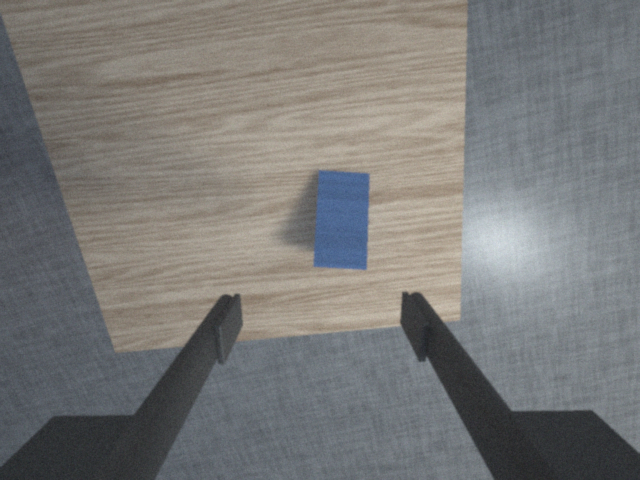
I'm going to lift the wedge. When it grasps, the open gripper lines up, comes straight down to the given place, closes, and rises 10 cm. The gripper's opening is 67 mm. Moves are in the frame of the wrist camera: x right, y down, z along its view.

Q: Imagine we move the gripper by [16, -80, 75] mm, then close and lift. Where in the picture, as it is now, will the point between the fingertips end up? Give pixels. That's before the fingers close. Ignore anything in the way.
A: [343, 163]

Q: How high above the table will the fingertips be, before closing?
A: 8 mm

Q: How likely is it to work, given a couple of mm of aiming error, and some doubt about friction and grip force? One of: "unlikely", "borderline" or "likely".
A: unlikely

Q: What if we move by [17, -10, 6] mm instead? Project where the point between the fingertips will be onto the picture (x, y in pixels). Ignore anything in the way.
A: [360, 283]

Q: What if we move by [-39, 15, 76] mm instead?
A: [263, 304]
